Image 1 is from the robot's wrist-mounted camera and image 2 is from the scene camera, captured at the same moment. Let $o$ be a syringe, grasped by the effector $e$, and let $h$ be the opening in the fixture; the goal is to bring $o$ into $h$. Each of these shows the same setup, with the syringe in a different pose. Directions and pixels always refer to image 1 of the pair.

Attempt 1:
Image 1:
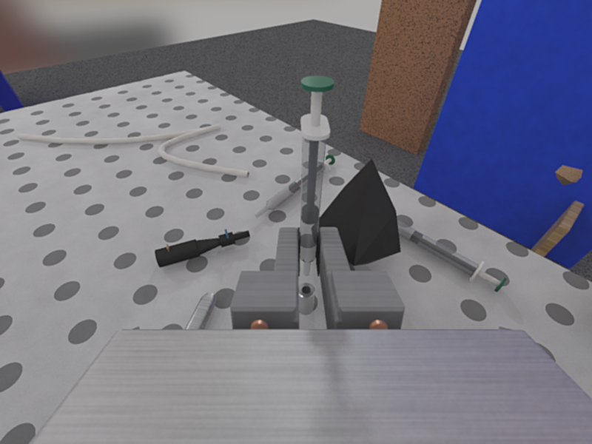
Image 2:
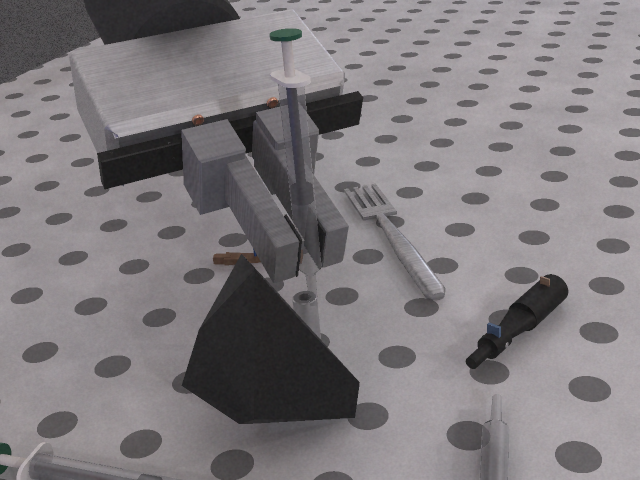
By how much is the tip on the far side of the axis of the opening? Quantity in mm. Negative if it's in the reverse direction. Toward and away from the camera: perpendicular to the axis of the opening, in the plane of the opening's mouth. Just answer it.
10

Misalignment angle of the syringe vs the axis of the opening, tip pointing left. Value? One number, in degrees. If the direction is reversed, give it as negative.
0

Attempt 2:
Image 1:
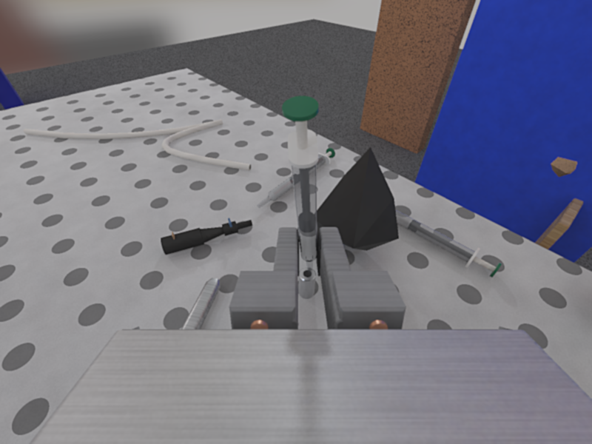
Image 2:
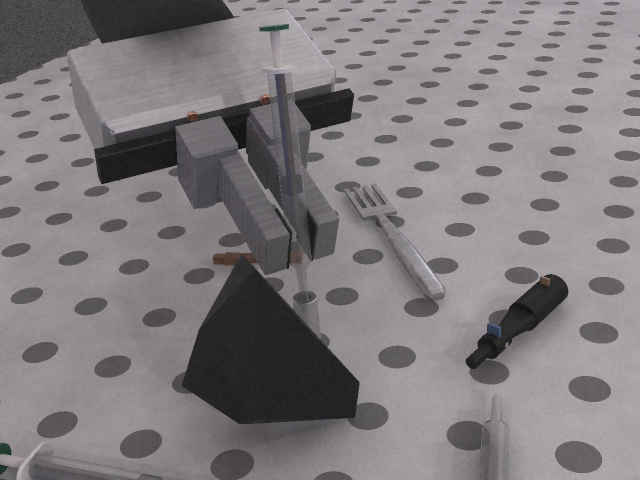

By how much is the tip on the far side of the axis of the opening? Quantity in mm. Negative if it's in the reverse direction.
4

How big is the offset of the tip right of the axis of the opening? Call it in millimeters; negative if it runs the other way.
1

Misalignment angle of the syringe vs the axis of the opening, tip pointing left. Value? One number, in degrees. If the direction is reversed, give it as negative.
-3

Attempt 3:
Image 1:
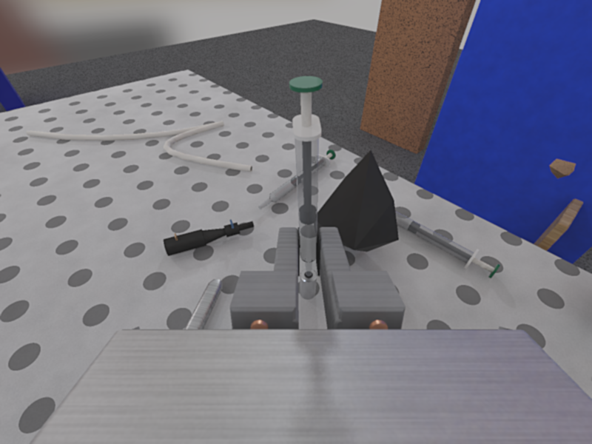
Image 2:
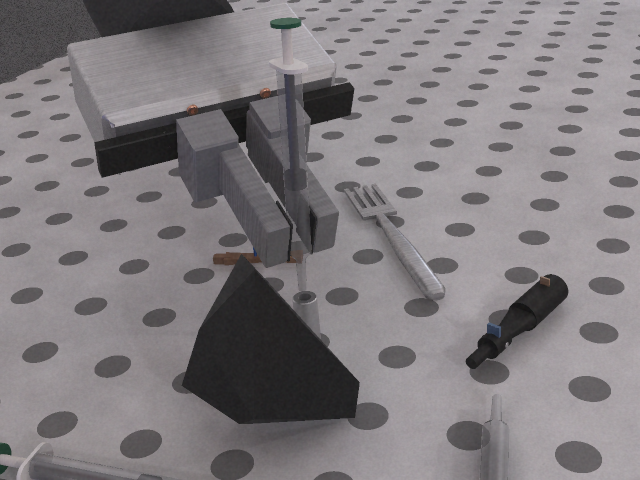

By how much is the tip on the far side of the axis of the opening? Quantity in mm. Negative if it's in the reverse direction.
-1

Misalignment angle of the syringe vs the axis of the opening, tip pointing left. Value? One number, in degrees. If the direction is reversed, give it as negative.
-2

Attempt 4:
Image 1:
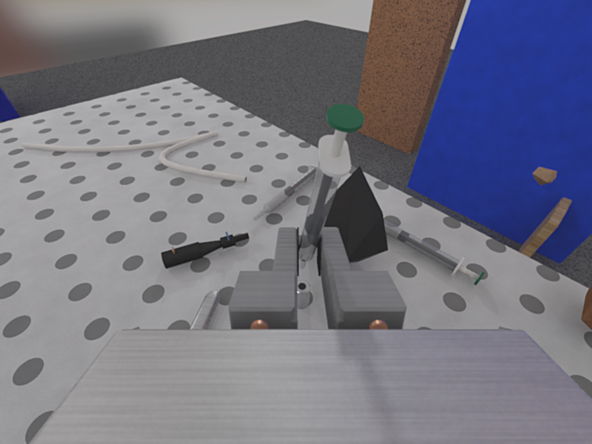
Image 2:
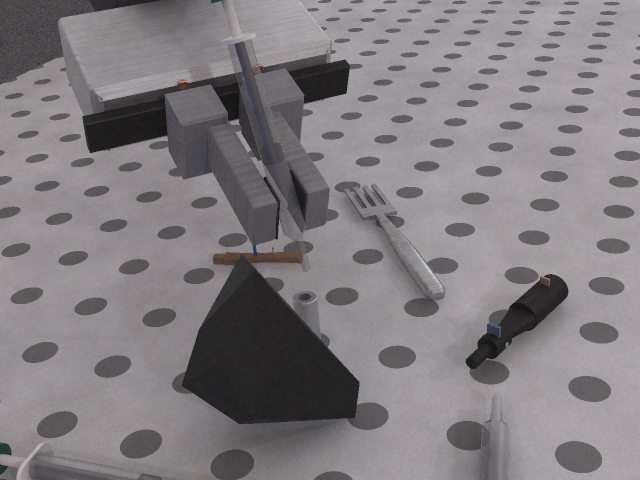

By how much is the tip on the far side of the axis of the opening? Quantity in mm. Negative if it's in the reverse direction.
4

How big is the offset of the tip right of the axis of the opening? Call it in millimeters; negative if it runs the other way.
0

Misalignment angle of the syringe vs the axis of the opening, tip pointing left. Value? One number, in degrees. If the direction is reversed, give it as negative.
6

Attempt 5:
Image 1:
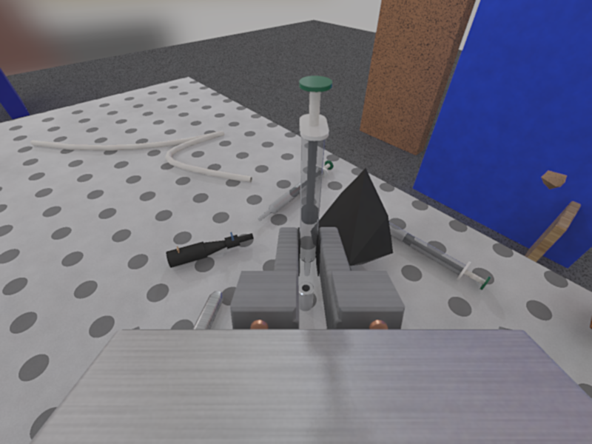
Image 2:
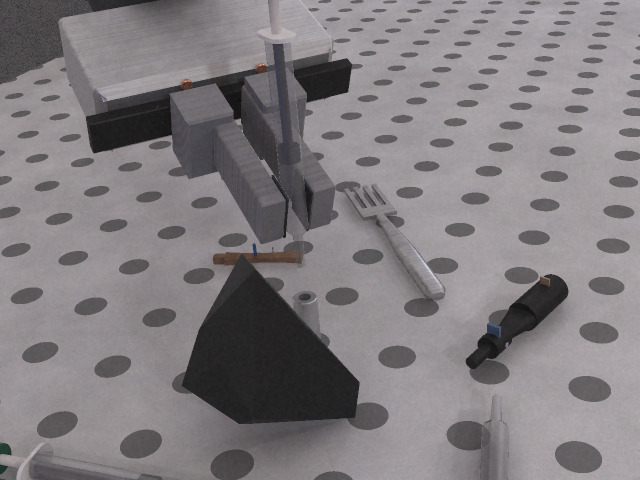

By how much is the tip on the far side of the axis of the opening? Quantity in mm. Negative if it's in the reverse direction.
0

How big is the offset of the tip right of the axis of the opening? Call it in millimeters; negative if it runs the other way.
0

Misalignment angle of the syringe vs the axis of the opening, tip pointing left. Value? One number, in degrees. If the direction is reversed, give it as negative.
0
